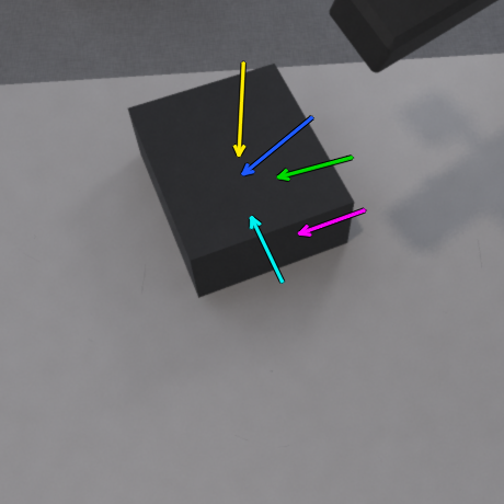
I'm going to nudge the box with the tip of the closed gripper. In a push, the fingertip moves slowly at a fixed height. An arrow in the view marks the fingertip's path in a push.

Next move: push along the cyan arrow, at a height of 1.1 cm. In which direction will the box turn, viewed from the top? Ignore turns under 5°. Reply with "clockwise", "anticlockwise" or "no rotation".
no rotation
